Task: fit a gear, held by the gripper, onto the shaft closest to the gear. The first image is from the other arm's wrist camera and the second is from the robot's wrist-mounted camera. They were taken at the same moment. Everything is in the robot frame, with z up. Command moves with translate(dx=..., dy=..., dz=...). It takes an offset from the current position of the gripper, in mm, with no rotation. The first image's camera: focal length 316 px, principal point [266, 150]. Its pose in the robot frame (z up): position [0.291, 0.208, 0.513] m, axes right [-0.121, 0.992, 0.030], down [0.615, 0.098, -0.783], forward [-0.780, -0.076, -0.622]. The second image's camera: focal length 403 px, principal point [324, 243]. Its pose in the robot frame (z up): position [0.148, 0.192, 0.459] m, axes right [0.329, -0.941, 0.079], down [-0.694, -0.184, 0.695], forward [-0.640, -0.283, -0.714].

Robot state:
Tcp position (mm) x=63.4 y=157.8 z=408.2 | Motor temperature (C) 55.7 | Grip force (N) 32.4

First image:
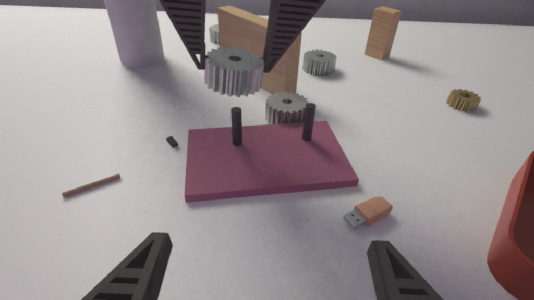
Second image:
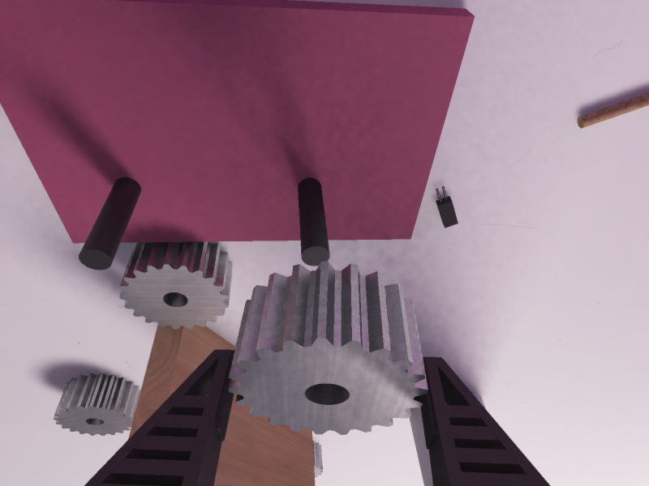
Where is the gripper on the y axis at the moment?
157.8
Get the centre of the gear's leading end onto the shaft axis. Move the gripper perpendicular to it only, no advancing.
translate(dx=-2.7, dy=1.2, dz=0.0)
